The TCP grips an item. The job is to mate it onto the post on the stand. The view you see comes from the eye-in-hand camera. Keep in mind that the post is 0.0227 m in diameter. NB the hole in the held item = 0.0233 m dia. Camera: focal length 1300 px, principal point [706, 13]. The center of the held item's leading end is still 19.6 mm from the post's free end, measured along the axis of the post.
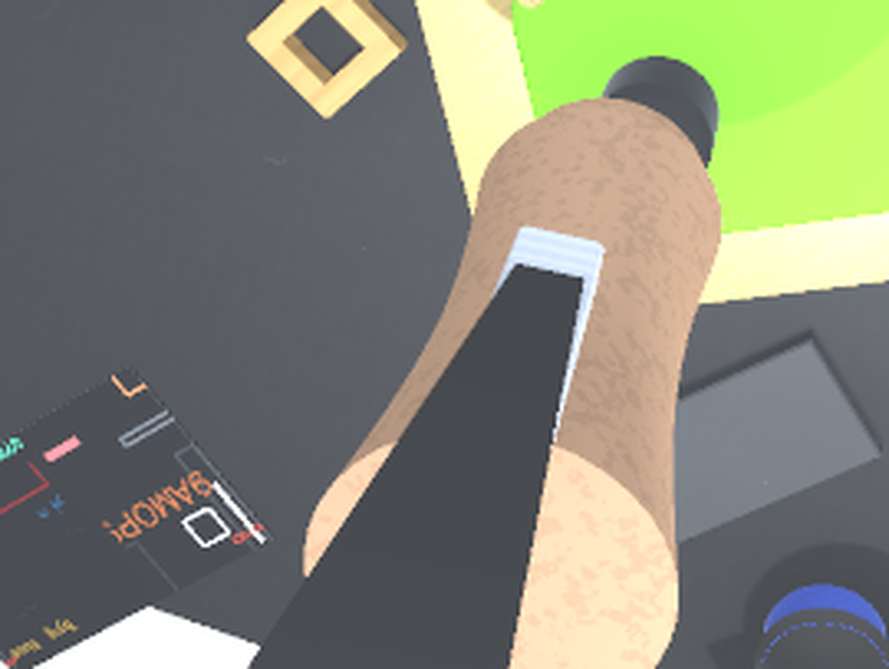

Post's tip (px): [648, 147]
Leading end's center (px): [608, 188]
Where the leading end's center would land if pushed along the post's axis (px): [625, 141]
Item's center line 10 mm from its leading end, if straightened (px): [597, 216]

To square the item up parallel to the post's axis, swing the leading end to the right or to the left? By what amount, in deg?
1.9° right

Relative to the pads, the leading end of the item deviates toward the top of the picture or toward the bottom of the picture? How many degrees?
0.0°

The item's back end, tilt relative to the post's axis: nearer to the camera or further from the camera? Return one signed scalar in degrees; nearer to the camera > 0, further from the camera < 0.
-2.7
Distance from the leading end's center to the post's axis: 4.0 mm
